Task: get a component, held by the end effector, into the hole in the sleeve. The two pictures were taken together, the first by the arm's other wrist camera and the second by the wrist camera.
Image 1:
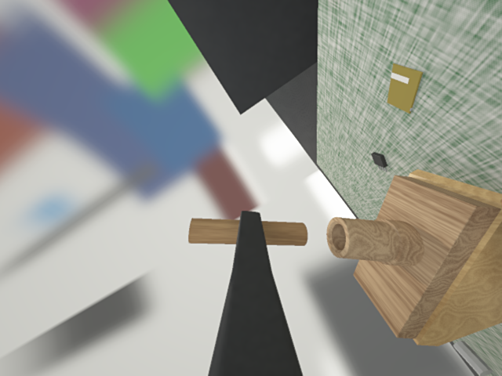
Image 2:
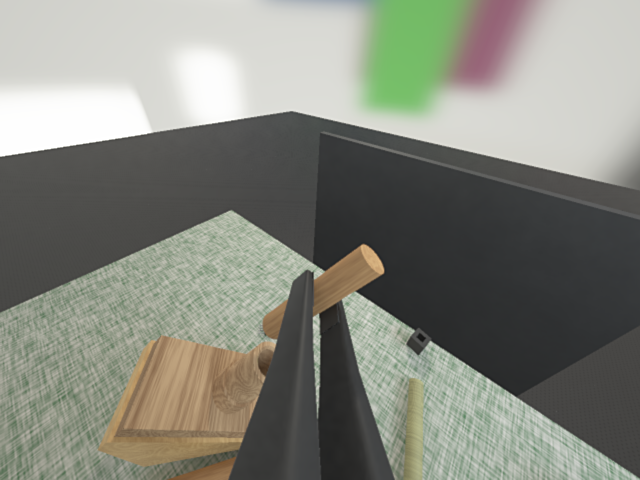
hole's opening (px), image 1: [336, 236]
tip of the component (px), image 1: [302, 234]
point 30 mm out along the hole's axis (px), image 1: [301, 233]
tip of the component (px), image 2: [273, 325]
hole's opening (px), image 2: [270, 361]
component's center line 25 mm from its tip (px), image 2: [293, 312]
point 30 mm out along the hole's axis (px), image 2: [294, 345]
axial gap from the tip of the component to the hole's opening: 20.4 mm
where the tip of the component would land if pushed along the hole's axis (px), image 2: [258, 337]
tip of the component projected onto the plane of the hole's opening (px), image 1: [323, 235]
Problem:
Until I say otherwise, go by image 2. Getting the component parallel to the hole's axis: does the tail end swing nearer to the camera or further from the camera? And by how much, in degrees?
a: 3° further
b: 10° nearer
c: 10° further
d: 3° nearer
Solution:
a
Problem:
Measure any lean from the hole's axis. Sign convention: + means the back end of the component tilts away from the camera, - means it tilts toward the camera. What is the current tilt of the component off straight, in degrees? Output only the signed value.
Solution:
-3
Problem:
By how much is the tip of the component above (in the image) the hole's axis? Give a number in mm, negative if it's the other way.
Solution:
20.9
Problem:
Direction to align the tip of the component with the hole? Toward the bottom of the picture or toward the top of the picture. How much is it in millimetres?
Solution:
20.9 mm down
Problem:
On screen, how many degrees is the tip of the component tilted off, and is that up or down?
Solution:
3°, up
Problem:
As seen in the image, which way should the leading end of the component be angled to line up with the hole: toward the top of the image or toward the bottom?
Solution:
bottom
